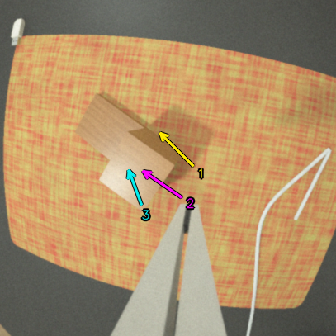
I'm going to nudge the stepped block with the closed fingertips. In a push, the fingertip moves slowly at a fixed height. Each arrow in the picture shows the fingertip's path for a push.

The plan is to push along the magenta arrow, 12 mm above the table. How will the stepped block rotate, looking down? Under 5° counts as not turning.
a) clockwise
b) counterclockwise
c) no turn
a
